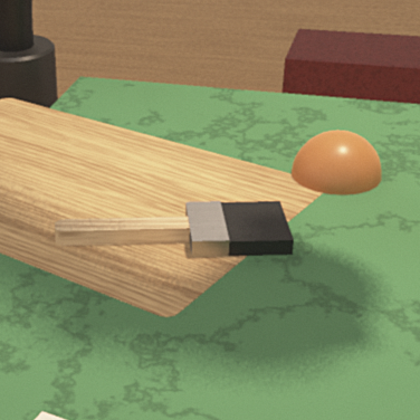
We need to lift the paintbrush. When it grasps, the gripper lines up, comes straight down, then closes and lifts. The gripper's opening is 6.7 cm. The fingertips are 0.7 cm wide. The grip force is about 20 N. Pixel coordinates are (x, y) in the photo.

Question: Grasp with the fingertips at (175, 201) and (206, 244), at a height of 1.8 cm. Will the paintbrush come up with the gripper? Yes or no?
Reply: No
